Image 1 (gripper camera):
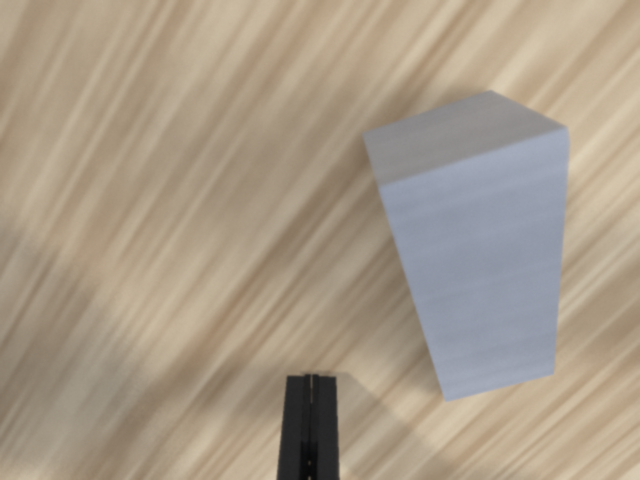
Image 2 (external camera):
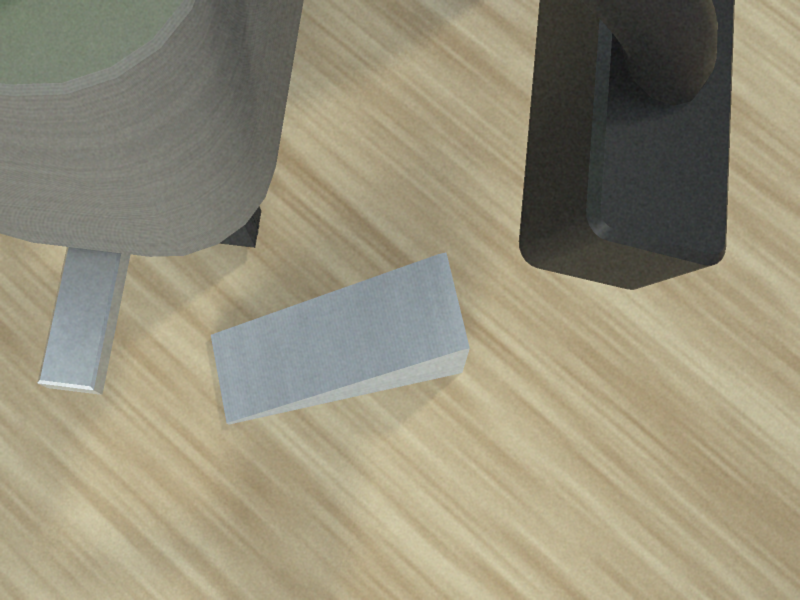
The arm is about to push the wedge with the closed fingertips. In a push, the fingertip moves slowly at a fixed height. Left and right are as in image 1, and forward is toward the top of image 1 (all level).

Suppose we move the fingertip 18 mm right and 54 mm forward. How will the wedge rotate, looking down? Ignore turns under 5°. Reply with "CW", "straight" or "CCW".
CW
